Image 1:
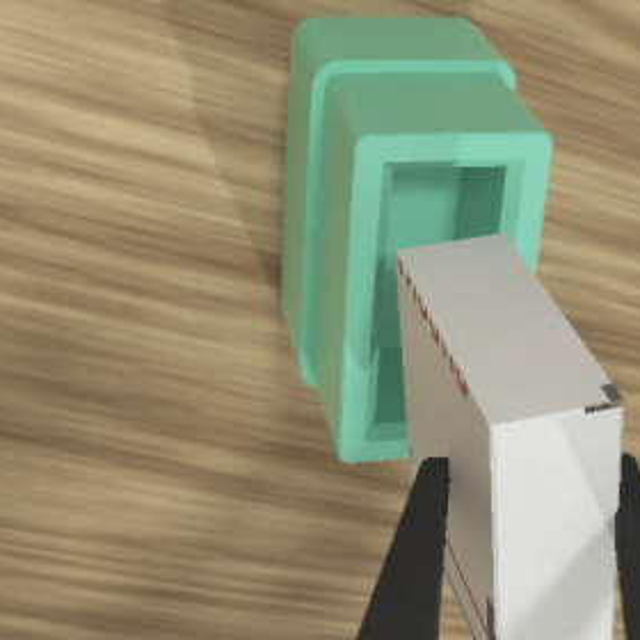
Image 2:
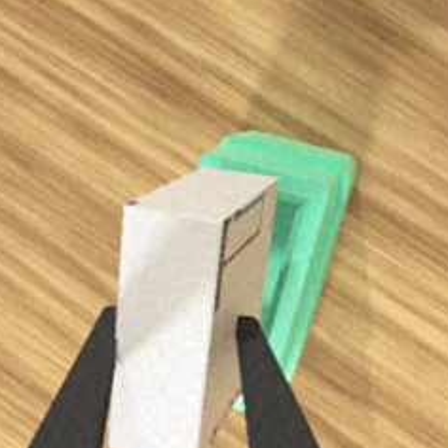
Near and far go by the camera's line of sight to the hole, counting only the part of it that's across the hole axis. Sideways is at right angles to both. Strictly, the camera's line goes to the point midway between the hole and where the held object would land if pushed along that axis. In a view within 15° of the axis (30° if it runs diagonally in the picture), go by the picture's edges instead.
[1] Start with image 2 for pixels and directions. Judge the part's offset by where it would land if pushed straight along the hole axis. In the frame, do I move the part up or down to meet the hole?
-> down
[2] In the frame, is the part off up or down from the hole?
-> up
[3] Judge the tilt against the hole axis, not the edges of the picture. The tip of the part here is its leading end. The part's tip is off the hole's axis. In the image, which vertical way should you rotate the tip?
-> Down
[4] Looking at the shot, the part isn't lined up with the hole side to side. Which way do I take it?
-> Left
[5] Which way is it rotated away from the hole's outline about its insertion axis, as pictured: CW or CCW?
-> CCW
